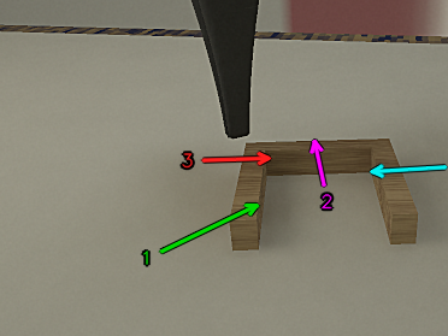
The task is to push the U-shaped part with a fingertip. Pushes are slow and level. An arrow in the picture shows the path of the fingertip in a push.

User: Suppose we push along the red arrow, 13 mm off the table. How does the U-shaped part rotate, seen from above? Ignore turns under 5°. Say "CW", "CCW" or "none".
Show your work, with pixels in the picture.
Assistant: The push goes from (203, 160) to (268, 158).
In the picture, it goes mostly right.
The center of mass is at (320, 178).
The push's line passes above the center of mass.
Pushing right, above the center of mass, turns it clockwise.
Answer: CW
